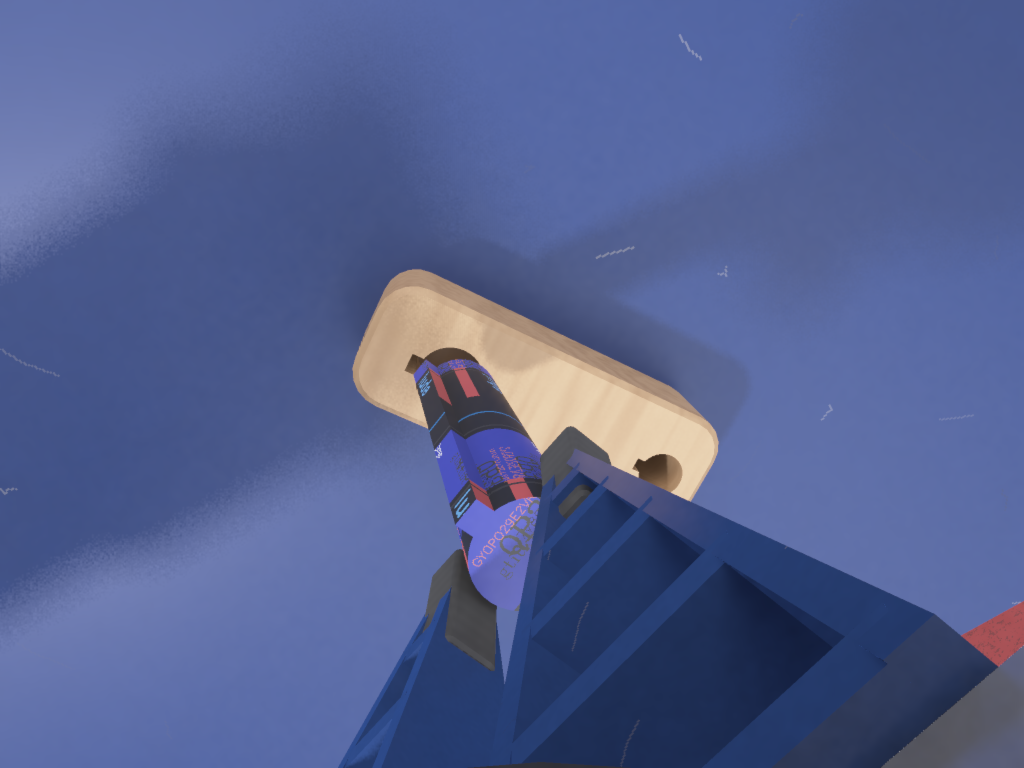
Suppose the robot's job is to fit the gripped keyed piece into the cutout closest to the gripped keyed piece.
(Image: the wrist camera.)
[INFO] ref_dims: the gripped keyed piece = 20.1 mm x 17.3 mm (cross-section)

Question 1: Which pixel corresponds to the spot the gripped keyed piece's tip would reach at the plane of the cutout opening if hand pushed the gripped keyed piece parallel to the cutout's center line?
(456, 368)
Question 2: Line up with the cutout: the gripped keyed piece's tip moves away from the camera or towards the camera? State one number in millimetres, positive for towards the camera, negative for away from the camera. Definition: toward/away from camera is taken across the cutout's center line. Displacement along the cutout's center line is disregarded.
-3.2
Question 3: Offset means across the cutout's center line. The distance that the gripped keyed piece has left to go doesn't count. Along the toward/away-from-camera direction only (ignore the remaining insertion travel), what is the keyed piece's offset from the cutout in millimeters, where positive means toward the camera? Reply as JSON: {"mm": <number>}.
{"mm": 3.2}
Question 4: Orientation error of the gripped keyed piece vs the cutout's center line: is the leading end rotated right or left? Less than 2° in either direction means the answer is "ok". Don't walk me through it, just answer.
left
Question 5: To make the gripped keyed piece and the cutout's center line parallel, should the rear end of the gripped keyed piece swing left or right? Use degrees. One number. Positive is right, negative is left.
-6
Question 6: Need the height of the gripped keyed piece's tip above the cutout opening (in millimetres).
23.9 mm
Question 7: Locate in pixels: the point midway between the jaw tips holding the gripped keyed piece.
(518, 518)
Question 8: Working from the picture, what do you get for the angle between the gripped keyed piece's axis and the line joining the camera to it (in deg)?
18°
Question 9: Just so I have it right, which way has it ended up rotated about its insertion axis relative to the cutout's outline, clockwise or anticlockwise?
Clockwise
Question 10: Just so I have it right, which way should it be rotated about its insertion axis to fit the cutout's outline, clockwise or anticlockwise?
Anticlockwise
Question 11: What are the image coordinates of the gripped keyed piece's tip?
(459, 396)
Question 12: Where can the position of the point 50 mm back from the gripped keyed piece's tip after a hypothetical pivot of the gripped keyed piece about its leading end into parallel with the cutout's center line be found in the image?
(468, 485)
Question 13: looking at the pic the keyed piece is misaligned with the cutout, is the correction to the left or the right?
to the left
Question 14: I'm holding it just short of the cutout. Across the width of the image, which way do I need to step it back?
To the left.
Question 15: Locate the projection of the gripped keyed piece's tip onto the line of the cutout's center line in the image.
(451, 409)
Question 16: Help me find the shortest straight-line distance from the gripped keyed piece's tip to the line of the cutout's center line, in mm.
3.7 mm
